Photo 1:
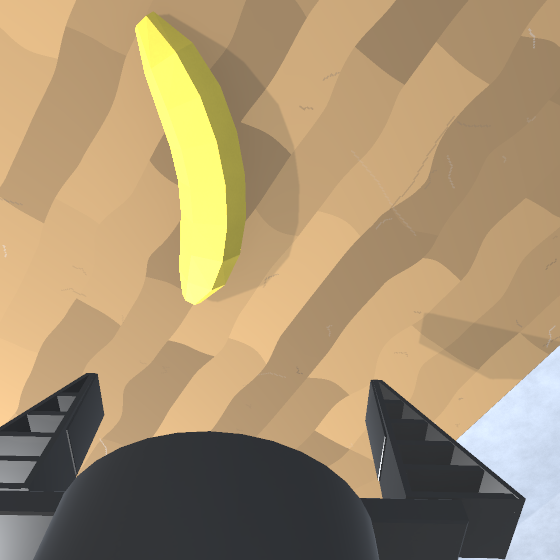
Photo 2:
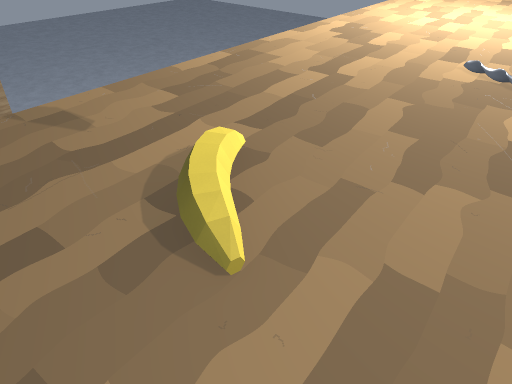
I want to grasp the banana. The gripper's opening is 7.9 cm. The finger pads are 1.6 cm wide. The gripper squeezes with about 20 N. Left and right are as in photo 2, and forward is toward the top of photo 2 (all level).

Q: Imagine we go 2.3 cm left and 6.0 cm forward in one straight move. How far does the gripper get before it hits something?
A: All the way
